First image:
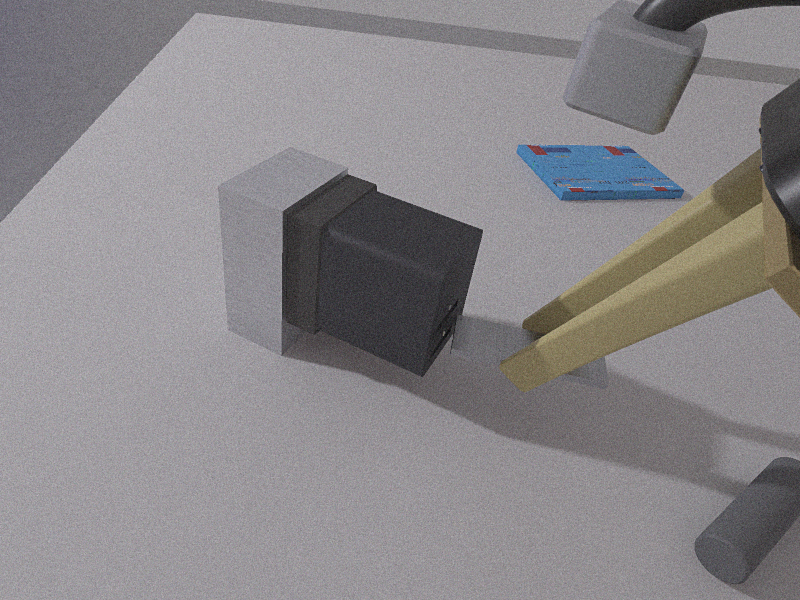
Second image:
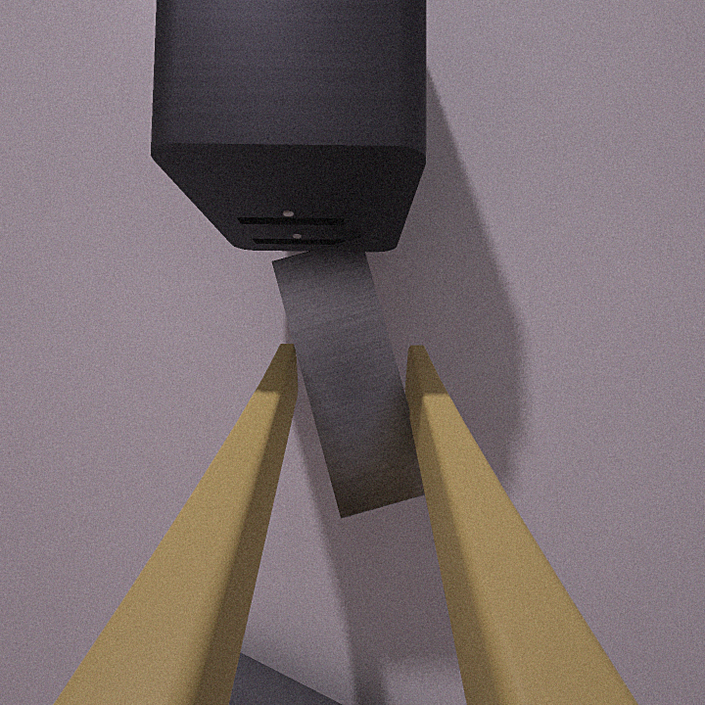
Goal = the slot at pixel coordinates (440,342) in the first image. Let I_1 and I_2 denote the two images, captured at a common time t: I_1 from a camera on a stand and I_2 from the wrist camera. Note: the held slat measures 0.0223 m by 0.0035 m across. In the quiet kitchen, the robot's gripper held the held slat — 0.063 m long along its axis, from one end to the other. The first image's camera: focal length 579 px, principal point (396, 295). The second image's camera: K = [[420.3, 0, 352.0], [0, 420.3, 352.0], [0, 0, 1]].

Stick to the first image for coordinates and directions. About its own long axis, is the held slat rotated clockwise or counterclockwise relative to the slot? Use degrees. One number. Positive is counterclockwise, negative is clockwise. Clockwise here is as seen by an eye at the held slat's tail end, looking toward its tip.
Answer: 0

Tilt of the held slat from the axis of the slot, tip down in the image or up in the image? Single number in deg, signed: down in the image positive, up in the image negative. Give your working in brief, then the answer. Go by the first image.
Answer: Tip at (453, 333)
50 mm back along its center line: (572, 360)
If it were straight, that would be at (569, 383)
The difference has a component of 23.2 px up in the image
At about 2.48 px/mm, that's 23.2 / 2.48 = 9.4 mm
Its tail end leans asin(9.4 / 50) = 11° that way, so its tip points down in the image
Answer: 11

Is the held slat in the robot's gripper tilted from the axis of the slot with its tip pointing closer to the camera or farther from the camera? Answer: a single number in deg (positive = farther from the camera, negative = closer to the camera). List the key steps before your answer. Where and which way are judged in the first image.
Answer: If it were straight, the held slat would be seen about 80° from end-on
It's seen about 92° from end-on
Its tail end leans 92 - 80 = 12° farther from the camera, so its tip points closer to the camera
Answer: -12

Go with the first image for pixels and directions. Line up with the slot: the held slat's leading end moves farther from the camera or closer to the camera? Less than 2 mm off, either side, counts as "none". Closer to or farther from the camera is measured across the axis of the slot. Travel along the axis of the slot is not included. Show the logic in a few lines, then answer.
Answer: The first image: tip at (453, 333), slot at (440, 342)
The second image: tip at (316, 251), slot at (299, 241)
Let g be the gap along the axis, d the offset away from the first image's camera, and s the offset downward in the first image
s ≈ -5.3 mm
In the first image it looks 3.4 mm out along the axis: 0.98 g + 0.19 d = 3.4
In the second image it looks 4.2 mm across the axis (right is positive): 0.83 d - 0.56 s = 4.2
Solving: g = 3.2 mm, d = 1.5 mm
Answer: none
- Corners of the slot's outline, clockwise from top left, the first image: (452, 323), (450, 330), (428, 362), (430, 354)
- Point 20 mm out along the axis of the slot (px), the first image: (485, 361)
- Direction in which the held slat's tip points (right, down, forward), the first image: [-0.97, -0.21, 0.08]
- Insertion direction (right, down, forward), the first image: [-0.88, -0.37, 0.29]
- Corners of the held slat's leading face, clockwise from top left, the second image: (271, 261), (360, 236), (360, 241), (274, 264)
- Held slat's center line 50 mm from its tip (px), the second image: (371, 449)
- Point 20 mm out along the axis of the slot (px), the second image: (298, 320)
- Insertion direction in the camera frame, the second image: [0.01, -1.00, 0.05]
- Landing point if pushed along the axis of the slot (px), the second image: (317, 238)
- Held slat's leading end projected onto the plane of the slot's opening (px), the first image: (446, 330)

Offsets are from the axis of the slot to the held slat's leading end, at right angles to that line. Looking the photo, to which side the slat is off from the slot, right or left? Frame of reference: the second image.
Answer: Right
